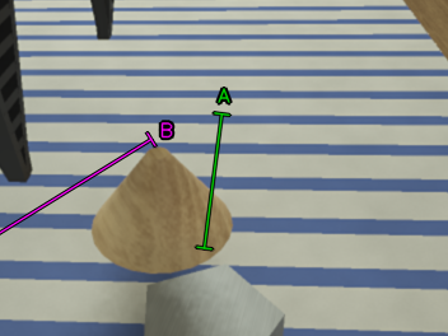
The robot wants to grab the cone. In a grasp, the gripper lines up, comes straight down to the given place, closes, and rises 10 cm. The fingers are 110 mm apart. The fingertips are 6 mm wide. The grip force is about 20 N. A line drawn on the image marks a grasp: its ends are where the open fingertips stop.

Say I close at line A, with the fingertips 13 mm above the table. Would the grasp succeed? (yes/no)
no
